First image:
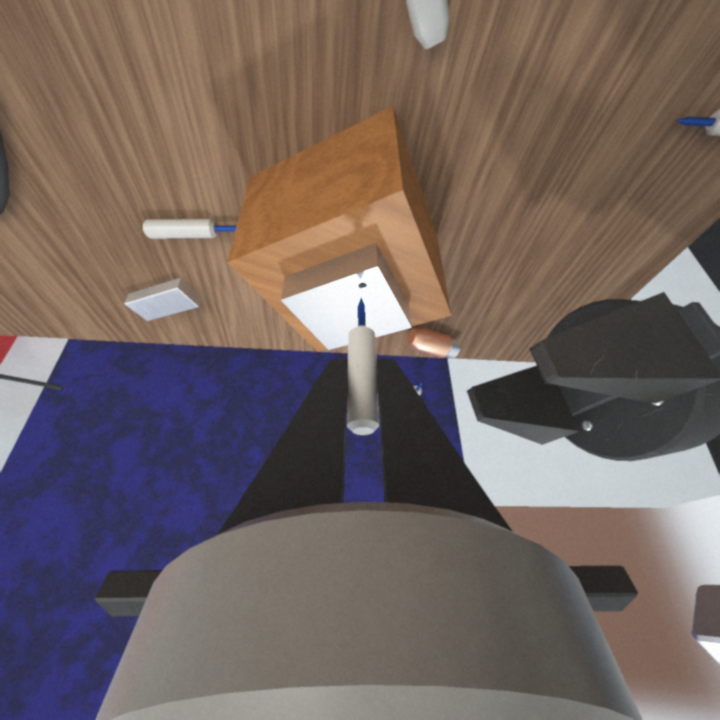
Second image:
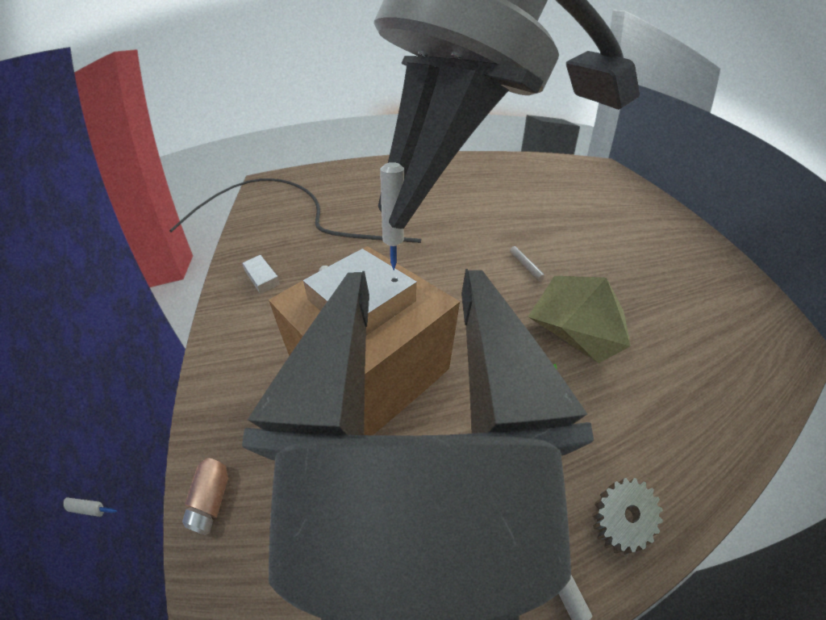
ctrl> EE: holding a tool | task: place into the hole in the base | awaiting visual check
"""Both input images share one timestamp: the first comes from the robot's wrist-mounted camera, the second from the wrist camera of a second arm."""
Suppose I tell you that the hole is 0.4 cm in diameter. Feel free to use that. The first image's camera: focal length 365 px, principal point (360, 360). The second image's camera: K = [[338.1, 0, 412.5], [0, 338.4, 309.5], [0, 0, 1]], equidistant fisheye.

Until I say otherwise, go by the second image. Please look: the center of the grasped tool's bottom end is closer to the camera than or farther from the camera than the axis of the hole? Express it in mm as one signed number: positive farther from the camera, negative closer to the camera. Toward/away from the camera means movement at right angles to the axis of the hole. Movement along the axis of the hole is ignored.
0.6
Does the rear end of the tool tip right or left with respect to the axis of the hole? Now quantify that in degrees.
0°
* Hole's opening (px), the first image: (362, 285)
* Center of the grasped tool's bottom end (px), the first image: (361, 296)
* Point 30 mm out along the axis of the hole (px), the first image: (363, 340)
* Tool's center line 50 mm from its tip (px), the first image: (362, 399)
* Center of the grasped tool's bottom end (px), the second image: (393, 270)
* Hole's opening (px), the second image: (394, 279)
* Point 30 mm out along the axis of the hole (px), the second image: (393, 234)
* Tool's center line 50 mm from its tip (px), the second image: (392, 188)
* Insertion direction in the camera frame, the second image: [-0.02, 0.72, 0.69]
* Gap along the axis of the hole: 6.3 mm
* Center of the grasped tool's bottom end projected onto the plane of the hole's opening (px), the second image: (393, 278)
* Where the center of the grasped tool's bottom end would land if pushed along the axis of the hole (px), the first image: (361, 286)
